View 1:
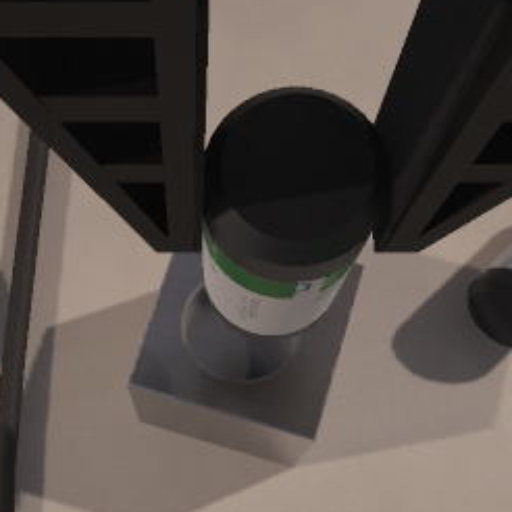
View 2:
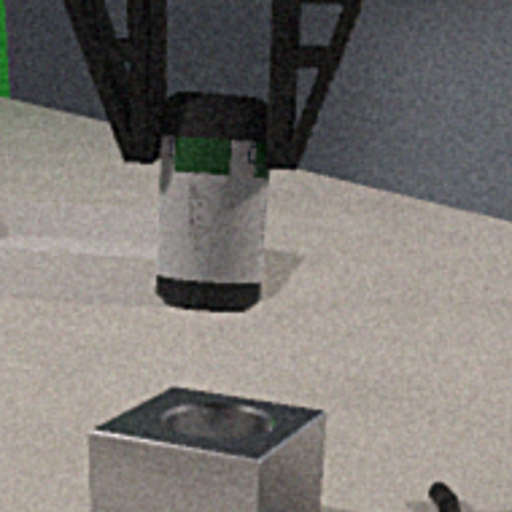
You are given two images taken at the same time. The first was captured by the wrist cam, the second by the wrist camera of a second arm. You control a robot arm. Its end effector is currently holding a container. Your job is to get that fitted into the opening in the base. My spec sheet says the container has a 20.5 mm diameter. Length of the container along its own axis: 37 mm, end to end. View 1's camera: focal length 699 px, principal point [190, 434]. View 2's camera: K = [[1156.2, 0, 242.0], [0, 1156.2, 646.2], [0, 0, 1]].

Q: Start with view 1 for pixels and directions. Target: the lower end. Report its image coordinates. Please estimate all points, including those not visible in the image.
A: [268, 280]

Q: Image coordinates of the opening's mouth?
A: [241, 324]

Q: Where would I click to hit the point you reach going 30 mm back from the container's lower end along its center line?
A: [290, 196]

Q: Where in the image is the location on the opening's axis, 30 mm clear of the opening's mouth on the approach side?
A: [255, 250]

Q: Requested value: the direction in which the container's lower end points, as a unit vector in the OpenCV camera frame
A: [0.03, 0.11, 0.99]

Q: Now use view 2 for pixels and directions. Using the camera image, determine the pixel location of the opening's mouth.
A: [217, 419]

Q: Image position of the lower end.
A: [207, 307]

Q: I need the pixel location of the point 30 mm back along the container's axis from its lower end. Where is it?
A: [216, 139]

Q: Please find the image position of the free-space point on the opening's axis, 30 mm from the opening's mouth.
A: [222, 266]

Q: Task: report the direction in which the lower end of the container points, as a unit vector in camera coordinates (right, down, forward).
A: [-0.07, 0.92, 0.38]

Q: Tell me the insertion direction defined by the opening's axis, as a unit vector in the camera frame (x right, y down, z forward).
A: [-0.04, 0.88, 0.47]

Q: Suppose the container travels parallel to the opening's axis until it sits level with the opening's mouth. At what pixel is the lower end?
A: [205, 417]

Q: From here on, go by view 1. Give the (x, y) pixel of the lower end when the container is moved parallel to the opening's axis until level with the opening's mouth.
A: [256, 330]

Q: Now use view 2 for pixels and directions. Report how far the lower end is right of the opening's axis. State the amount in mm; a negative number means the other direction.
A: -2.6

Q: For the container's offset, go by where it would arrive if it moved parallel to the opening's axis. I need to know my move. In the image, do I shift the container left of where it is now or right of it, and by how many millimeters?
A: Right of it, 2.6 mm

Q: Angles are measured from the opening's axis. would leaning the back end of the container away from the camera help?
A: no

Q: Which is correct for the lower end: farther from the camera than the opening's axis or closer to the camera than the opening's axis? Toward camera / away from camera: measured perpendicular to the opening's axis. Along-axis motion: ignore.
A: farther

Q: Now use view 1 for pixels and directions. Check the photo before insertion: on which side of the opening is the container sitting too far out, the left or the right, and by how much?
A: The right, 3.0 mm

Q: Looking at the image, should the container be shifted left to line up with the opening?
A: Yes
